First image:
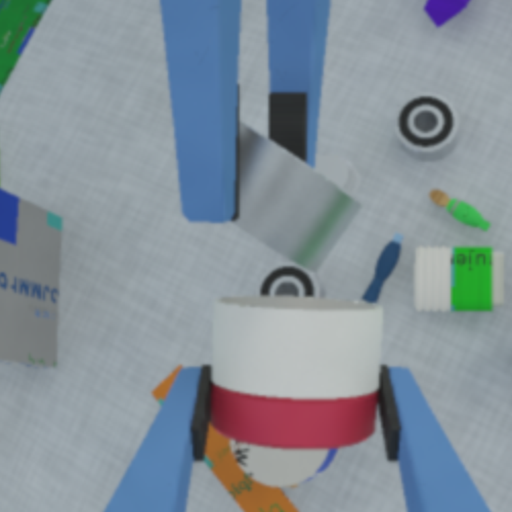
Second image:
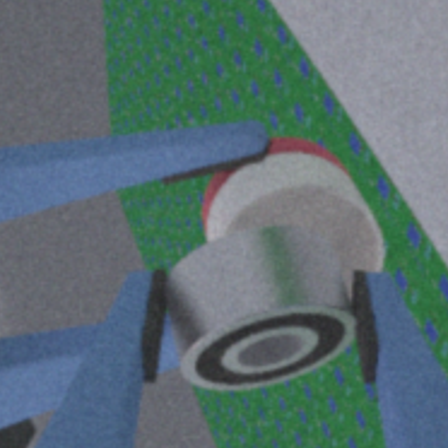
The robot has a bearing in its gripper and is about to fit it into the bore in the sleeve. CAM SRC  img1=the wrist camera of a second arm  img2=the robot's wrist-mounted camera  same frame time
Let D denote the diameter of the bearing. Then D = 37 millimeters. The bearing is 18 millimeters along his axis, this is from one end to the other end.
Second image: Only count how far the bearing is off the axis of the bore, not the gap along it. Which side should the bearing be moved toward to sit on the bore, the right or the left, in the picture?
right

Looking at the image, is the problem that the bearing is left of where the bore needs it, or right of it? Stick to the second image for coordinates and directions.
It's left of it.

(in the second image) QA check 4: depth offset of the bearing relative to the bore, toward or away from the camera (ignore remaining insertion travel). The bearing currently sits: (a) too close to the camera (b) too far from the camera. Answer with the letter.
a

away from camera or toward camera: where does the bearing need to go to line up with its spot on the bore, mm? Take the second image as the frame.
away from camera, 11.7 mm

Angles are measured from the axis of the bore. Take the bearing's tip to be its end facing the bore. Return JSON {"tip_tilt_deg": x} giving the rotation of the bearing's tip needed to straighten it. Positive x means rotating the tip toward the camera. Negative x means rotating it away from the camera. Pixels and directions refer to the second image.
{"tip_tilt_deg": -32}

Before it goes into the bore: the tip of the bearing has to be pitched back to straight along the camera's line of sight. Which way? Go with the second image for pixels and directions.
Away from the lens
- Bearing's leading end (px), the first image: (247, 226)
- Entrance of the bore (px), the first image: (298, 302)
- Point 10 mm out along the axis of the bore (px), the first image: (300, 260)
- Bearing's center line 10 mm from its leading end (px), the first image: (273, 188)
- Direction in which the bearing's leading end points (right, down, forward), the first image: [-0.56, 0.80, 0.21]
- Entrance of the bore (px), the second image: (300, 263)
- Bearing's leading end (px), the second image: (249, 274)
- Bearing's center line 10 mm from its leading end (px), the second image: (261, 316)
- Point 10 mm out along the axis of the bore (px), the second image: (308, 284)
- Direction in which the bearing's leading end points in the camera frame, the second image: [-0.23, -0.87, 0.44]
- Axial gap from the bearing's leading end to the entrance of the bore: 17.5 mm
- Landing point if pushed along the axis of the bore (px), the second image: (238, 237)
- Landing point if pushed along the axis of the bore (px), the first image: (244, 304)

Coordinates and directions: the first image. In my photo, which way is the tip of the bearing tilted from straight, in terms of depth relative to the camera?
Away from the camera
